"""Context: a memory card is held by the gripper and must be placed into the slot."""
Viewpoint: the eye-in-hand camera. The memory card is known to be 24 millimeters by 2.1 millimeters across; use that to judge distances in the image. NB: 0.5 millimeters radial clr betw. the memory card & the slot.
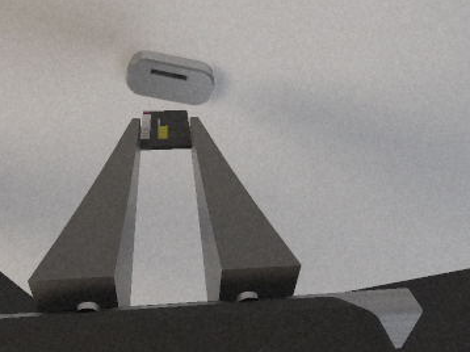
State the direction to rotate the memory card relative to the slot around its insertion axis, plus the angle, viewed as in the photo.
clockwise, 11.5°
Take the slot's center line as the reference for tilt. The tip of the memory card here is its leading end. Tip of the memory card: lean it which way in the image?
Right
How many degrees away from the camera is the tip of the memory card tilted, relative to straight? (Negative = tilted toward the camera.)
4.5°
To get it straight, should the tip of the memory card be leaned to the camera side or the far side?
Lean it 4.5° to the camera side.
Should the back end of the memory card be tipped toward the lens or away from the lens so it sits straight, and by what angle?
Away from the lens, 4.5°
